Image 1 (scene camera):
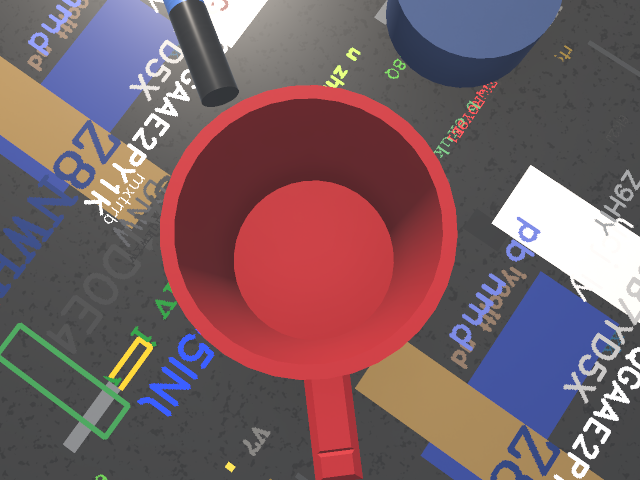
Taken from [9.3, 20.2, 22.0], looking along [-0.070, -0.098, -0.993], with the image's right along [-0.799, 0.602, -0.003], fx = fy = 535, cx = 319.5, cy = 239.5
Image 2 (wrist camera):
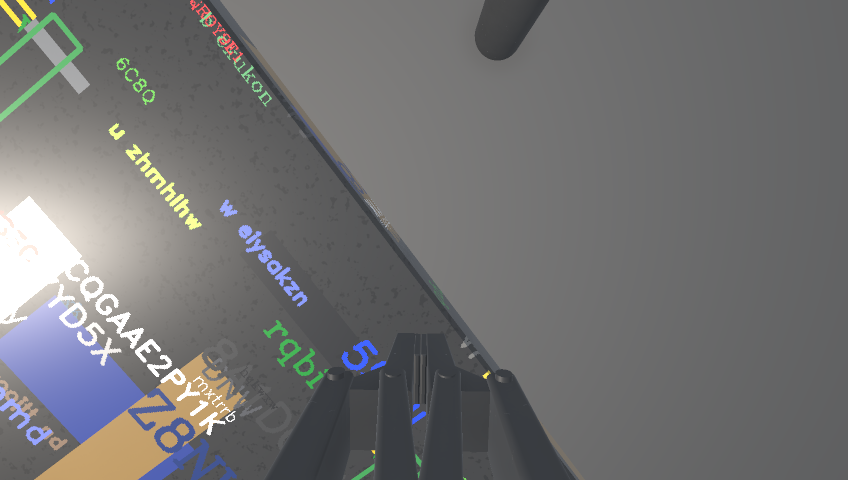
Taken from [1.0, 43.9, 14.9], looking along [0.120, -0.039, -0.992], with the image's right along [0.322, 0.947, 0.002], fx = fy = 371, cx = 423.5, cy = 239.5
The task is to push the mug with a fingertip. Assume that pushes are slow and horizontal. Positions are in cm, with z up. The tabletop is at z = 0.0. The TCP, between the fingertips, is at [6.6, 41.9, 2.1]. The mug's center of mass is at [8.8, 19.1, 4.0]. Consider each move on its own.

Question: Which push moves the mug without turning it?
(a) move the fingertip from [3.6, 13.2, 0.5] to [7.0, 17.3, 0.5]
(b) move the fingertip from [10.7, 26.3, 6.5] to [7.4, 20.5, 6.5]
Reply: (a)
